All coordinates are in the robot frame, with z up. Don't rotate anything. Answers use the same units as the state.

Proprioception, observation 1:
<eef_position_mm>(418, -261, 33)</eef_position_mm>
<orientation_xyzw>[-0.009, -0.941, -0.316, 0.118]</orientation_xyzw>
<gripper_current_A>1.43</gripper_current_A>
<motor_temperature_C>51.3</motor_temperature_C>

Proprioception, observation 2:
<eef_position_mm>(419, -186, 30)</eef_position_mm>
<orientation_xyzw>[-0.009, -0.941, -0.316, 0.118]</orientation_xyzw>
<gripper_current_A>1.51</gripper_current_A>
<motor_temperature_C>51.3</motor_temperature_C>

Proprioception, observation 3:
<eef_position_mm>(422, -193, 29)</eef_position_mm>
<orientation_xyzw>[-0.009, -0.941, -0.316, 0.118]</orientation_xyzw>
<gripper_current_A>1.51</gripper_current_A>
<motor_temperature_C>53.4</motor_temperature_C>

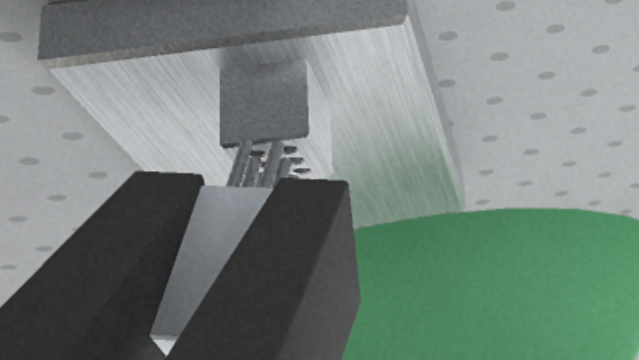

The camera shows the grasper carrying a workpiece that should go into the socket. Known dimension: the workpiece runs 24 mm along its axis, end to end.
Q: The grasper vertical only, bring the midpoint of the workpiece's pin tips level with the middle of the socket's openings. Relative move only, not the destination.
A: (0, 0, -1)

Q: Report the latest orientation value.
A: [-0.009, -0.941, -0.316, 0.118]
